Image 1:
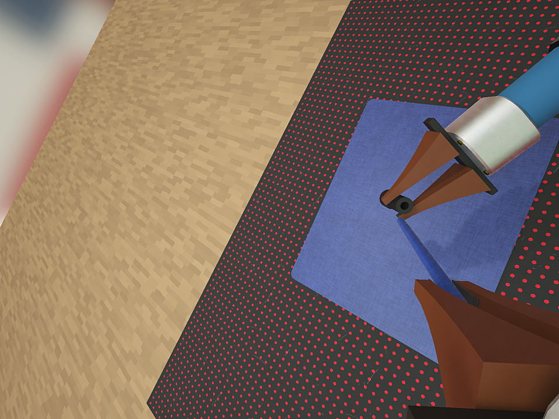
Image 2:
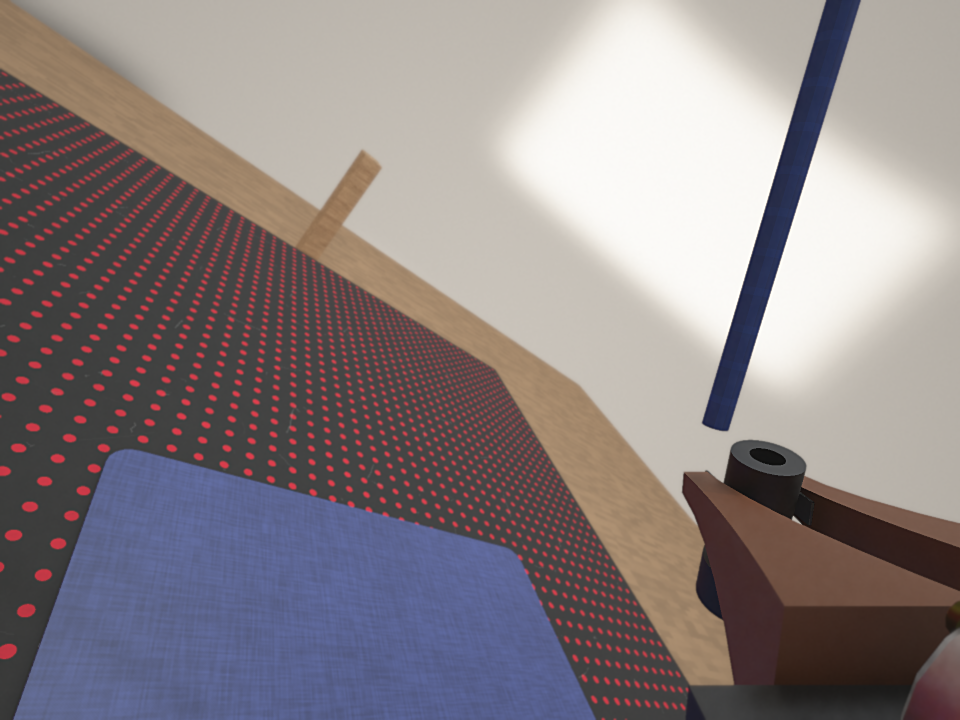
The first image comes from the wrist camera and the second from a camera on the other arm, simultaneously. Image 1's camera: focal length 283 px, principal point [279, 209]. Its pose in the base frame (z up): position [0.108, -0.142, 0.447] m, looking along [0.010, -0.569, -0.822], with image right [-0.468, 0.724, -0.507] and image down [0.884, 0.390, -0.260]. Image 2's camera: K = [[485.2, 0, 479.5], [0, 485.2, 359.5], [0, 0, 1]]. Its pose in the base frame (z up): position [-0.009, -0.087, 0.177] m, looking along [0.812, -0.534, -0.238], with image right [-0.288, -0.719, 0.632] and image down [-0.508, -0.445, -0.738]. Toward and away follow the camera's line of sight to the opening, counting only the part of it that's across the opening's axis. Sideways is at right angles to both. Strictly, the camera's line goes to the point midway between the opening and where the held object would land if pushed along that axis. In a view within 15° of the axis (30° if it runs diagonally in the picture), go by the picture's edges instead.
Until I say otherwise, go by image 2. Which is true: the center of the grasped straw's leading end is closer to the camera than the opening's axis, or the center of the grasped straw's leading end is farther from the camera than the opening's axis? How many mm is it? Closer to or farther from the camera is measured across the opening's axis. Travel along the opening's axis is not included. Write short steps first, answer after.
Image 2: tip at [715, 426], opening at [767, 456]
Image 1: tip at [400, 220], opening at [404, 205]
Let g be the gap along the axis, d the offset away from image 2's camera, and s the offset to the right in image 2
s ≈ -12.6 mm
In image 2 it looks 4.0 mm out along the axis: 0.89 g + 0.46 d + 0.02 s = 4.0
In image 1 it looks 3.3 mm out along the axis: 0.41 g - 0.72 d - 0.57 s = 3.3
Solving: g = 1.5 mm, d = 6.3 mm
Answer: Farther, 6.3 mm

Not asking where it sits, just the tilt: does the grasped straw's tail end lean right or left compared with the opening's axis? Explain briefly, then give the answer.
Tip at [715, 426]
50 mm back along its center line: [773, 231]
If it were straight, that would be at [753, 229]
The difference has a component of 18.7 px right
At about 4.92 px/mm, that's 18.7 / 4.92 = 3.8 mm
Its tail end leans asin(3.8 / 50) = 4° that way, so its tip points left
Answer: Right

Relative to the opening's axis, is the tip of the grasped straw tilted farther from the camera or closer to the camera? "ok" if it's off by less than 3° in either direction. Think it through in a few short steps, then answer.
If it were straight, the grasped straw would be seen about 64° from end-on
It's seen about 77° from end-on
Its tail end leans 77 - 64 = 13° farther from the camera, so its tip points closer to the camera
Answer: Closer
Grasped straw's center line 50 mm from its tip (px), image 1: [409, 234]
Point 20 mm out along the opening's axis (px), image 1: [413, 210]
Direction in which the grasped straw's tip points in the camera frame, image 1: [0.27, -0.17, 0.95]
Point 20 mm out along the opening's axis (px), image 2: [786, 379]
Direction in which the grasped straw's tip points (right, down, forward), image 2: [-0.18, 0.96, 0.21]
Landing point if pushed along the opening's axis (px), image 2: [713, 431]
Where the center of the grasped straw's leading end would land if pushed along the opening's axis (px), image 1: [399, 220]
